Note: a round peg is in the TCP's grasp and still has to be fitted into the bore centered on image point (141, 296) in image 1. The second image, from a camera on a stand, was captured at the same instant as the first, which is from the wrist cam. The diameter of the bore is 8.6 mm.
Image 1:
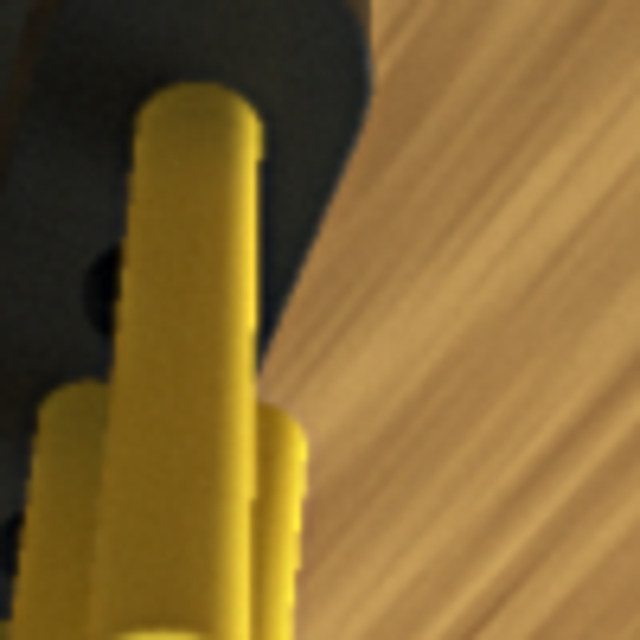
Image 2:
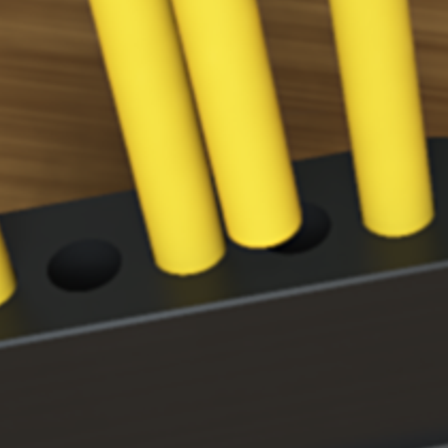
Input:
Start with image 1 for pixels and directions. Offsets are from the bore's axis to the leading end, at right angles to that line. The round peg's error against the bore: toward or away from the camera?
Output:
Away

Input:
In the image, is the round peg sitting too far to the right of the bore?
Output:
Yes

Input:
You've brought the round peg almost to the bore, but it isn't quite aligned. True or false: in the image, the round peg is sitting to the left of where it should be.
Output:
False
